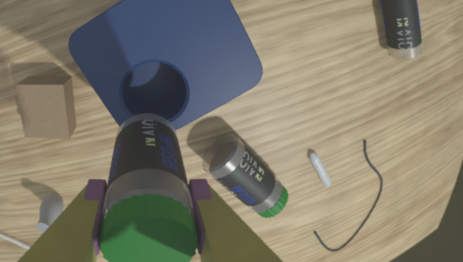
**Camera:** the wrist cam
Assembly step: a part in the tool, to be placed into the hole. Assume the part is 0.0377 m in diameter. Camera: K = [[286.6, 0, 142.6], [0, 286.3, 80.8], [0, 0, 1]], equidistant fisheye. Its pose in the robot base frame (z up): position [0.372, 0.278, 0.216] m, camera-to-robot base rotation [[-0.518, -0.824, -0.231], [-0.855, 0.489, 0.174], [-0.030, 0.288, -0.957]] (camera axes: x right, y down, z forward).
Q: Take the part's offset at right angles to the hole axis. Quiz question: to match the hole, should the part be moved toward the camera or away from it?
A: Toward it
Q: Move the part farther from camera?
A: No
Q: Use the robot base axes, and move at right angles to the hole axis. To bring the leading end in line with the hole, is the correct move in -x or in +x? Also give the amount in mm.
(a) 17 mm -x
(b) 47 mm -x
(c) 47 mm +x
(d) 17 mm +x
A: d
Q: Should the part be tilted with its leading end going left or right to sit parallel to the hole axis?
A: Right
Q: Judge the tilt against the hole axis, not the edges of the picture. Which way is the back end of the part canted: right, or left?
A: It's canted right.
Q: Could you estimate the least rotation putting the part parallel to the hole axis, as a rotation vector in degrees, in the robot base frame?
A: [-1, 1, 0]
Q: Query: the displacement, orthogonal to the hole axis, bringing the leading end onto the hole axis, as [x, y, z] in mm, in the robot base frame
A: [17.2, -15.8, 0.0]
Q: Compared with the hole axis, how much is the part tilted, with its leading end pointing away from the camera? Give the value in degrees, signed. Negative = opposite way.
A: 0.0
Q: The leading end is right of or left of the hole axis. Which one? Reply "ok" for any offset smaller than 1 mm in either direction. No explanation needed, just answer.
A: Left
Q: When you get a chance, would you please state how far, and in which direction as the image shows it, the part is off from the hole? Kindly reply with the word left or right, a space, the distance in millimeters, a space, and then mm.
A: left 5 mm
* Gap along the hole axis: 20 mm
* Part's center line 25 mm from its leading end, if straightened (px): [145, 161]
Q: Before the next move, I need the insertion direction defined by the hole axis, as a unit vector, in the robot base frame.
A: [0.00, 0.00, -1.00]
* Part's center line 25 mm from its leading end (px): [147, 161]
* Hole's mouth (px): [154, 94]
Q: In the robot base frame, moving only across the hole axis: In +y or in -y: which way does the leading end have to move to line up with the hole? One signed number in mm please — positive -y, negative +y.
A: 16
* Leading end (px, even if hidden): [146, 139]
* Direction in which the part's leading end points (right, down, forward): [0.00, -0.29, 0.96]
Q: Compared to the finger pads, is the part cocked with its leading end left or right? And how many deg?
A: 0.0°
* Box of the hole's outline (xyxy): [122, 62, 186, 123]
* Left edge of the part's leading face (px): [119, 139]
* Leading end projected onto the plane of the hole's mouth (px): [147, 126]
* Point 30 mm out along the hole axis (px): [154, 112]
